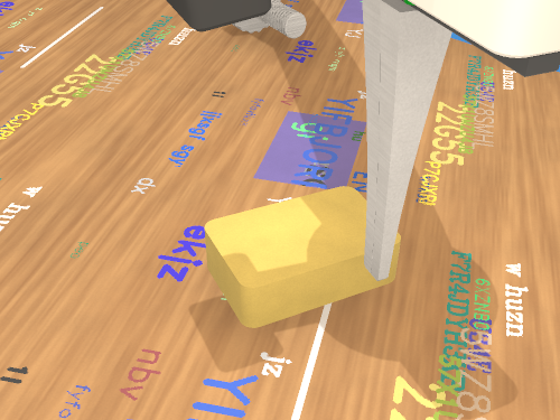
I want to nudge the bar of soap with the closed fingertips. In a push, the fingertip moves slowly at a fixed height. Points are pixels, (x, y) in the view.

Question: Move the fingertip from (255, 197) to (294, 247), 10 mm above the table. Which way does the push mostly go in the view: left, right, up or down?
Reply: down

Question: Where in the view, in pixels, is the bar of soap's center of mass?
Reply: (302, 251)

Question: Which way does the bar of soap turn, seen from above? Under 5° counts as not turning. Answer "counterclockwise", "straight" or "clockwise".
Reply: straight
